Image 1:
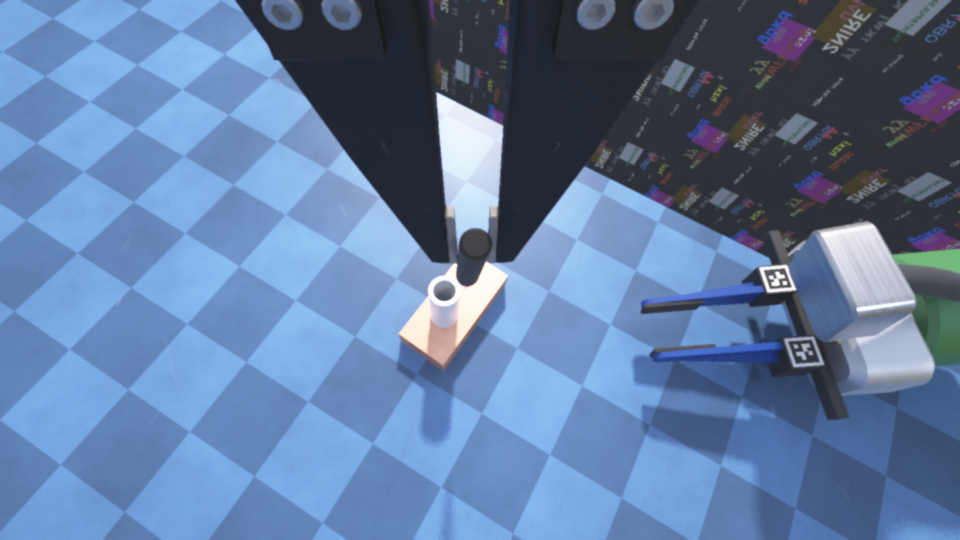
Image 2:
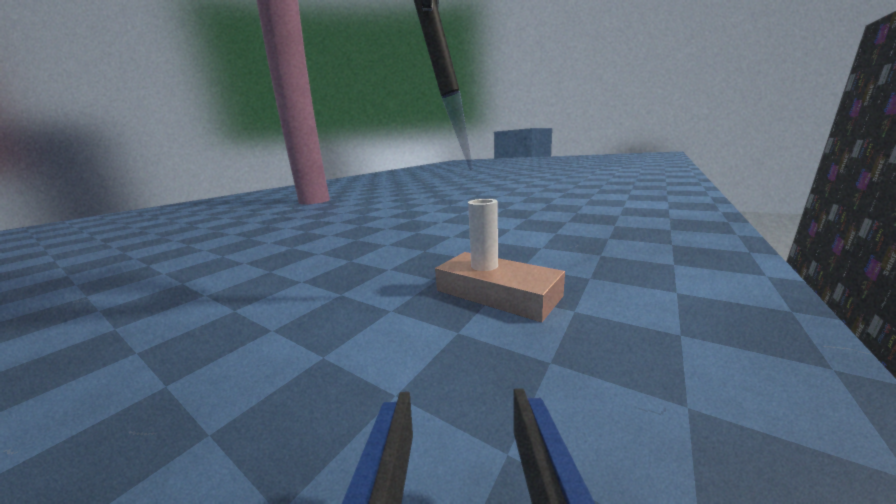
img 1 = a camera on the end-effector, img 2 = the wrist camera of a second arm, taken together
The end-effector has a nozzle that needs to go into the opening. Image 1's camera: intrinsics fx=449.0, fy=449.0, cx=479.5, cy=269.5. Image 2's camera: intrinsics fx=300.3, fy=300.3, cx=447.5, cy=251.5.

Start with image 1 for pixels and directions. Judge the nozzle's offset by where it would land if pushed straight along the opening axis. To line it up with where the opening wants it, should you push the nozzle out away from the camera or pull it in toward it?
Push out

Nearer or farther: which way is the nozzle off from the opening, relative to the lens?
Nearer

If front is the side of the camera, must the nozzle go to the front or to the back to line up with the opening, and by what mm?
To the back, 5.4 mm.

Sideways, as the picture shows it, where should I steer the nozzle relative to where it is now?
Further left

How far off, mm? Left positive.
-9.4 mm

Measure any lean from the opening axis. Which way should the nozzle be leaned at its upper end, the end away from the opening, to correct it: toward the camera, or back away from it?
Back away from it

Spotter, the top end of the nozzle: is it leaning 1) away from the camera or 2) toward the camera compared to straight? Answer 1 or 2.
2

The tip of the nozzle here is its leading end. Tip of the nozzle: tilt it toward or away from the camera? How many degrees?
Toward, 13.3°
